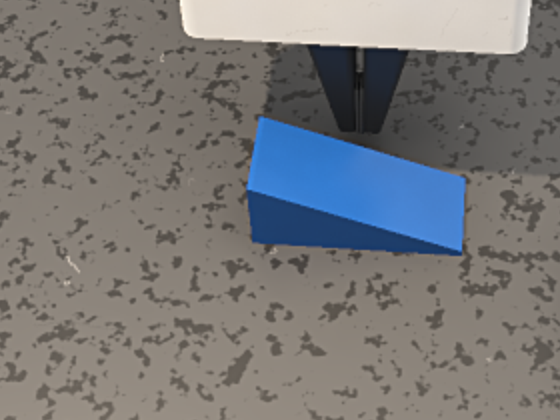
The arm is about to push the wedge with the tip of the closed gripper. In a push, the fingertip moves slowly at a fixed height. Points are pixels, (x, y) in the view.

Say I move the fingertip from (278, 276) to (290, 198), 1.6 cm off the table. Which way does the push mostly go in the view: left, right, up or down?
up

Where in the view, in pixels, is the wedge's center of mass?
(331, 192)

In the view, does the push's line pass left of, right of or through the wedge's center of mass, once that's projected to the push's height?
Left of it

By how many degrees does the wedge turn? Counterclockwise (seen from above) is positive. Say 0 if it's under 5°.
-15
